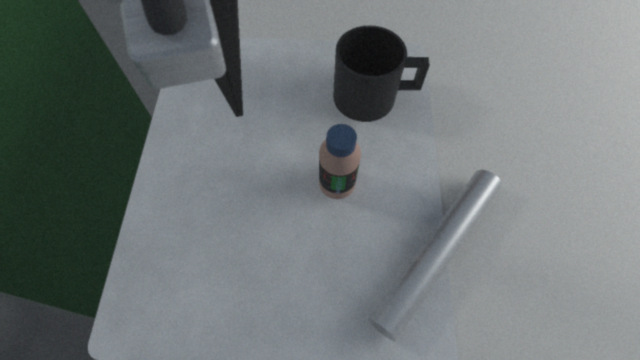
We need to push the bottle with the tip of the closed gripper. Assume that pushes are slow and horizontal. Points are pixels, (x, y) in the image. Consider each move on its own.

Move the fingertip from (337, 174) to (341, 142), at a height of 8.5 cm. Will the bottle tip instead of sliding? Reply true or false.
true

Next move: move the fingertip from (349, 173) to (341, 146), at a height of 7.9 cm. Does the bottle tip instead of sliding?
Yes
